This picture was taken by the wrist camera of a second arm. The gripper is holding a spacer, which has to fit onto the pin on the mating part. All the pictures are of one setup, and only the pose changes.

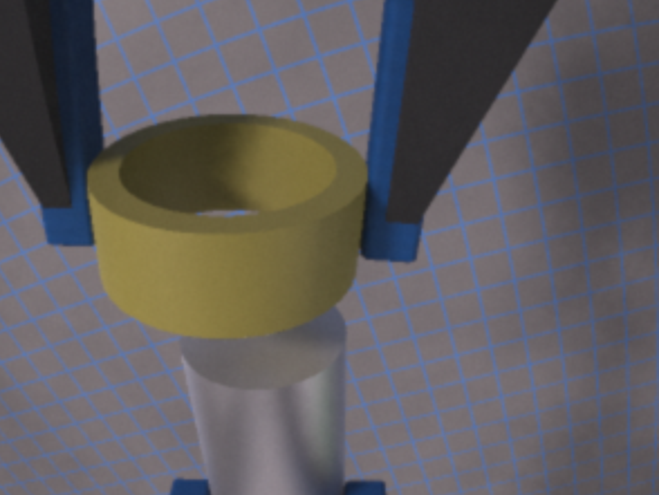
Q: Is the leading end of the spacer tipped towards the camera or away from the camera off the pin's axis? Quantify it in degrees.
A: 1.0° away
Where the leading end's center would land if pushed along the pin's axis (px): [236, 331]
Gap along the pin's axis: 11.5 mm

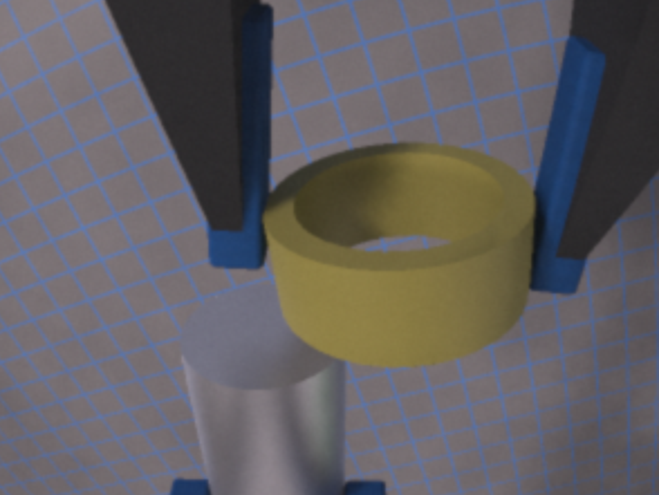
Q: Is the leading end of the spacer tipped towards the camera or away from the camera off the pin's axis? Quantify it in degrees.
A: 0.1° towards
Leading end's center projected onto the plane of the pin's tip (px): [400, 328]
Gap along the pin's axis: 6.9 mm

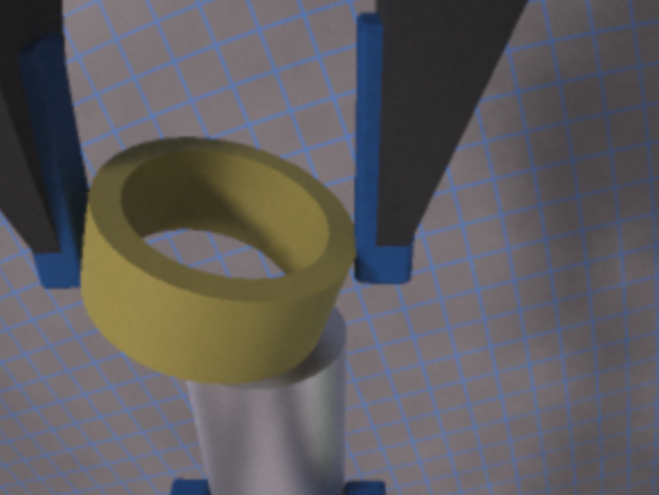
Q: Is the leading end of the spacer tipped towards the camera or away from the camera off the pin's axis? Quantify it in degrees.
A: 8.0° away
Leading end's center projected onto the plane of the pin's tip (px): [211, 334]
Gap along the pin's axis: 7.2 mm

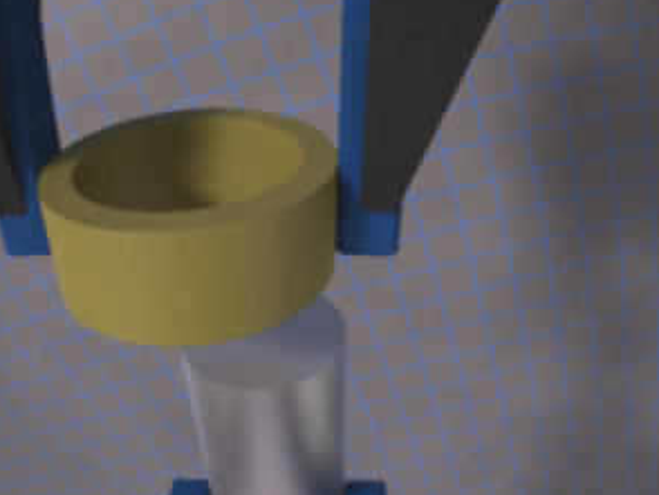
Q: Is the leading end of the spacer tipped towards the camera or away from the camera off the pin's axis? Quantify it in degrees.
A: 0.3° towards
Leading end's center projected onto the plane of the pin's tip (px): [211, 357]
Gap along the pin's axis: 14.5 mm
